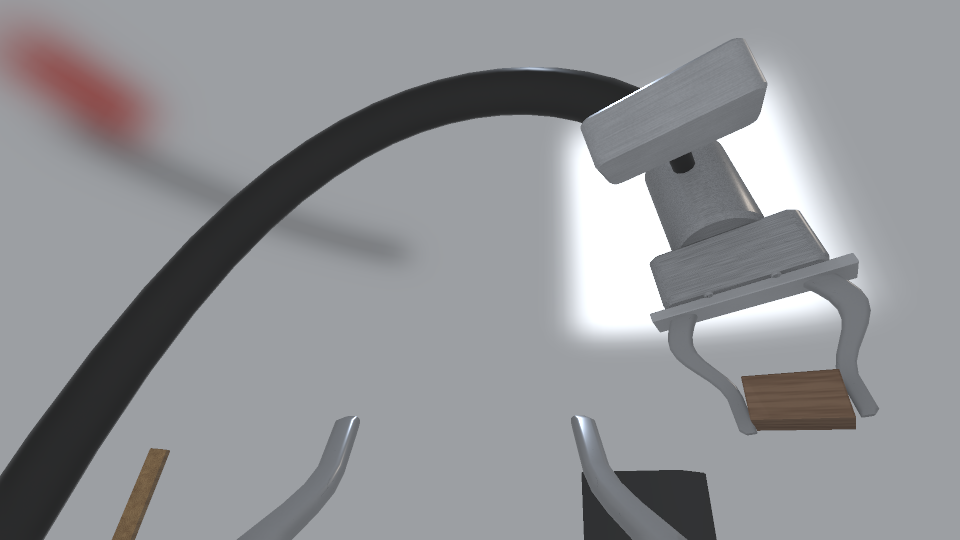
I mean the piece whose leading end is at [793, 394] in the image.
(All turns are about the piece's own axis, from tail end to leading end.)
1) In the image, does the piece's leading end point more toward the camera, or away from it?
Toward

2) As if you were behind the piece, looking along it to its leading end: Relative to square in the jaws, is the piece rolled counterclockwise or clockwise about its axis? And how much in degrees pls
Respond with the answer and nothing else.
9 deg counterclockwise
